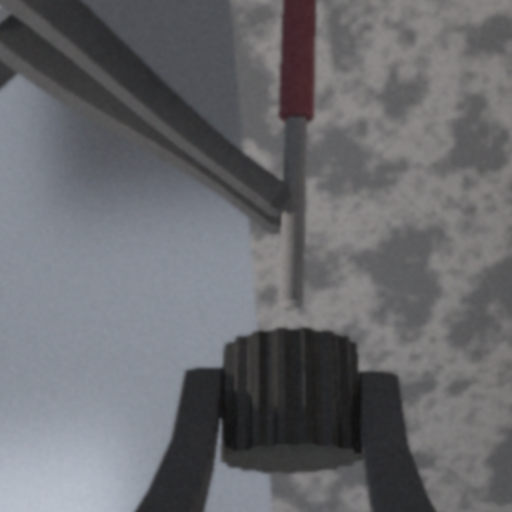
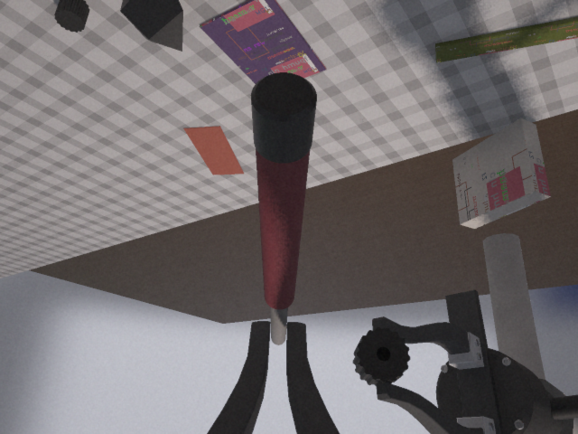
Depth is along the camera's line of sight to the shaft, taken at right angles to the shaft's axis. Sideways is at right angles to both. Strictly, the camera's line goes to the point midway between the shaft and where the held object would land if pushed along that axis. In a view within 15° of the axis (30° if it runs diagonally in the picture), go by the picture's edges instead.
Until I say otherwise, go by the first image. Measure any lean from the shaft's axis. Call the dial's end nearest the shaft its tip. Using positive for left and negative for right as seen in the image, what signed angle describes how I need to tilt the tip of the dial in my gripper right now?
-2°

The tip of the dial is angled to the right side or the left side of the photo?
It is angled to the left side.

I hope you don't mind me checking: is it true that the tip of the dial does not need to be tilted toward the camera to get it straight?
No

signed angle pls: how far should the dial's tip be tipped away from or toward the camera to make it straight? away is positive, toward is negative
-3°

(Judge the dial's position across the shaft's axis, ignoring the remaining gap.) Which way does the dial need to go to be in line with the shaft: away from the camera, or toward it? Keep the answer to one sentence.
It needs to go away from the camera.

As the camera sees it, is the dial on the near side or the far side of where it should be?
the near side
